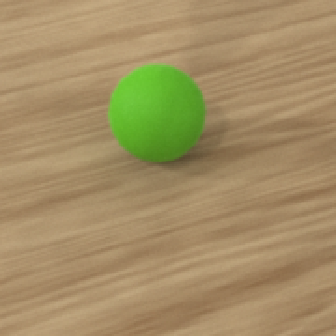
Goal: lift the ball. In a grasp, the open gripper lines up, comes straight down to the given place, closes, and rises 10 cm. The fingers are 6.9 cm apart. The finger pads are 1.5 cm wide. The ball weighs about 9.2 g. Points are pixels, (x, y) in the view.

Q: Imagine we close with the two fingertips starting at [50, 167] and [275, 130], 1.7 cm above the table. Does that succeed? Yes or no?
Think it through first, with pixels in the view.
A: Way in: clear.
The fingers overlap it by 0.8 cm from their tips.
They only catch its edge, so the first finger pushes it aside.
Answer: No
